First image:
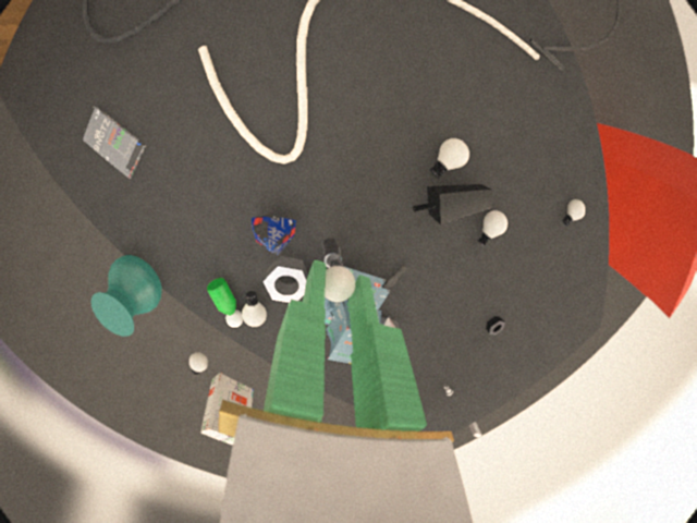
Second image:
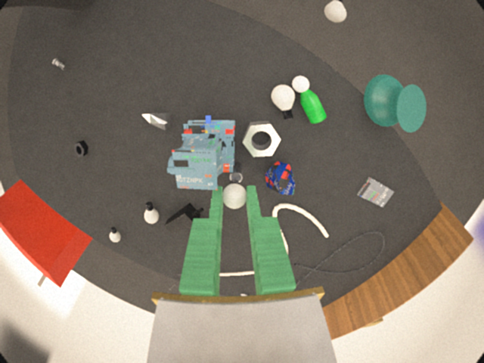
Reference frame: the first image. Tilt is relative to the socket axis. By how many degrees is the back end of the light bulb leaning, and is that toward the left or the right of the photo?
5°, toward the left.
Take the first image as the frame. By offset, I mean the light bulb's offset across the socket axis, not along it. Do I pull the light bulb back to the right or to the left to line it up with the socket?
left
